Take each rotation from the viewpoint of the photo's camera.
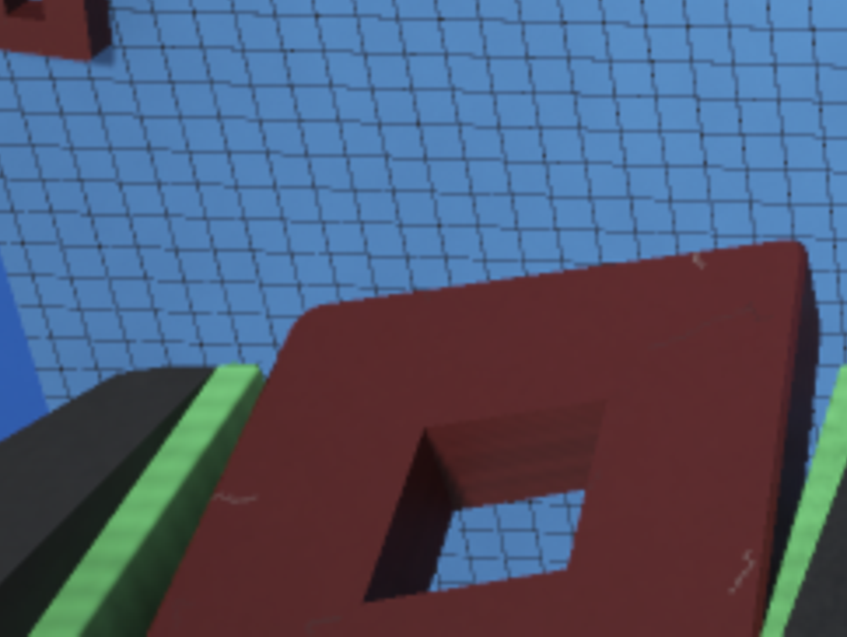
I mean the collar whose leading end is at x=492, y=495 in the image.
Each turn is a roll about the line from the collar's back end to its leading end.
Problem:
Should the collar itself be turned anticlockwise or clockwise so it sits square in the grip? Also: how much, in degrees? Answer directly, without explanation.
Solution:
10° clockwise
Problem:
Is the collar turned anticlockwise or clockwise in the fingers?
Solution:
anticlockwise
